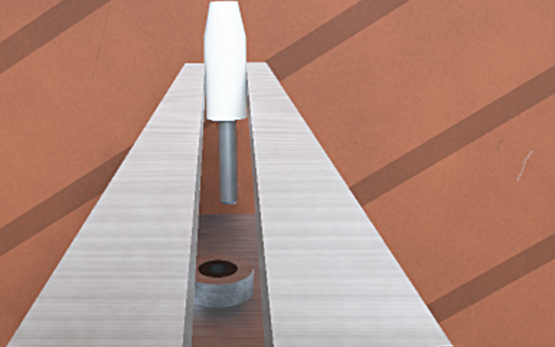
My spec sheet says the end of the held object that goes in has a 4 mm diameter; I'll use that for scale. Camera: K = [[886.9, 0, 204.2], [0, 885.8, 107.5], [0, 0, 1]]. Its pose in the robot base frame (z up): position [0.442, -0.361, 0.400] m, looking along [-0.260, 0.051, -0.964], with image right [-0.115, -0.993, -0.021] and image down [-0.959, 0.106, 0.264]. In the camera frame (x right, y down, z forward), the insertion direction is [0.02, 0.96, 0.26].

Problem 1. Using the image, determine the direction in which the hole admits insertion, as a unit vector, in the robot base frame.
[-1.00, 0.09, 0.00]

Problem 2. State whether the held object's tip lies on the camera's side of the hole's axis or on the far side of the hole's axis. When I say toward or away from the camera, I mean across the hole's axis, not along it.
Camera's side

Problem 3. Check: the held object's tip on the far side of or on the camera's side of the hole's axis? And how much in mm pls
5 mm to the camera's side

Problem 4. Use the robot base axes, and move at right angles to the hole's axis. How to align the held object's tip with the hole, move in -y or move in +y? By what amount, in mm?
3 mm +y

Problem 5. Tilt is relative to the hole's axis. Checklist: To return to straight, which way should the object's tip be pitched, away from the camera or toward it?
The tip should be pitched 8° away from the camera.

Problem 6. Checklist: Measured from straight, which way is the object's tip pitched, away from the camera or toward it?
The tip is pitched 8° toward the camera.

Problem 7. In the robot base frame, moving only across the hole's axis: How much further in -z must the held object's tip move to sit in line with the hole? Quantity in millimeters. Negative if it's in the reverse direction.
5

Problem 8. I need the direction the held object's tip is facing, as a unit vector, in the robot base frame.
[-0.99, 0.08, 0.14]

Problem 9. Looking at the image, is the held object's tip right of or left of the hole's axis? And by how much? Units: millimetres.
3 mm right

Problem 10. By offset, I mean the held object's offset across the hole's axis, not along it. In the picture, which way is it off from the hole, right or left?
right

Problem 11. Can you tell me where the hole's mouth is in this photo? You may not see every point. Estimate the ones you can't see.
[217, 268]

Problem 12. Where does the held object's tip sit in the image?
[229, 203]

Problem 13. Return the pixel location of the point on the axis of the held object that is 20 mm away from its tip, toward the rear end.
[226, 107]

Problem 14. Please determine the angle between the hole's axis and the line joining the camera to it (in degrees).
64

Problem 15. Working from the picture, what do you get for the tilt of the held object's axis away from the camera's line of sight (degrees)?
76

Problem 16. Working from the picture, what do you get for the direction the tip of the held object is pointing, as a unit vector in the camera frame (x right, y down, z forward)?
[0.03, 0.99, 0.13]

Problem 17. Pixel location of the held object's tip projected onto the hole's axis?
[216, 194]

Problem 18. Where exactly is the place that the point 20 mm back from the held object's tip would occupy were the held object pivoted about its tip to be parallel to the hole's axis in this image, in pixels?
[227, 110]

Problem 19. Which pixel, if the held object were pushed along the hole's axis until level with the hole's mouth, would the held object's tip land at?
[230, 278]
